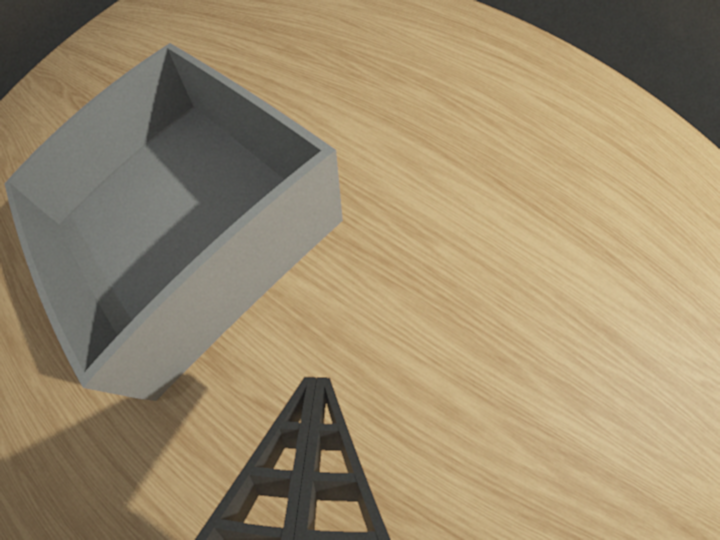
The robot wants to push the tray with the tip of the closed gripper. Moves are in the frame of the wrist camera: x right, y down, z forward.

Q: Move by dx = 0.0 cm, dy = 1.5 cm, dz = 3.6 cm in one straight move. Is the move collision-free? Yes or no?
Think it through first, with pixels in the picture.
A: Path of the gripper's tip: (317, 385) to (328, 393)
Height above the table: 4.7 cm to 0.9 cm
Nothing is in the way.
Answer: Yes
